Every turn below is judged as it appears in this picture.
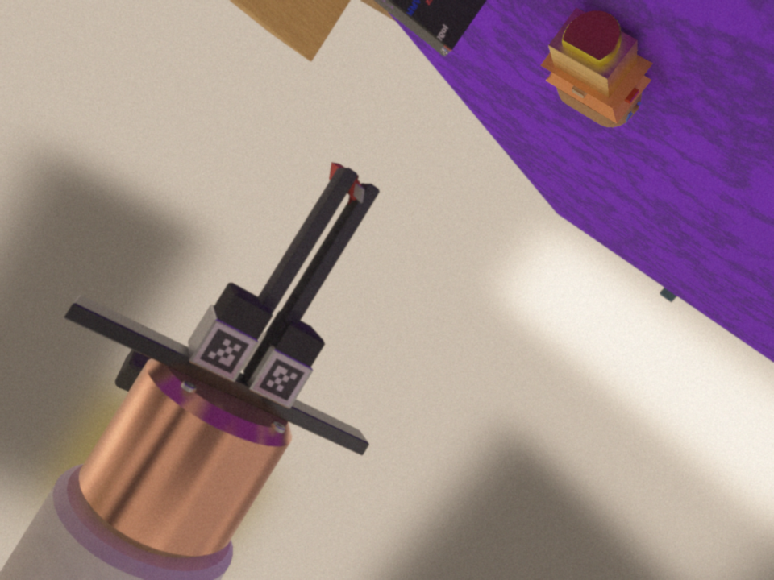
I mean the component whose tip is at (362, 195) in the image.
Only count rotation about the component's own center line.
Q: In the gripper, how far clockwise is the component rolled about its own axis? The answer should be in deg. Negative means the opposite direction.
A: -26
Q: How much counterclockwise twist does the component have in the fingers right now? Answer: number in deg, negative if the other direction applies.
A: 26
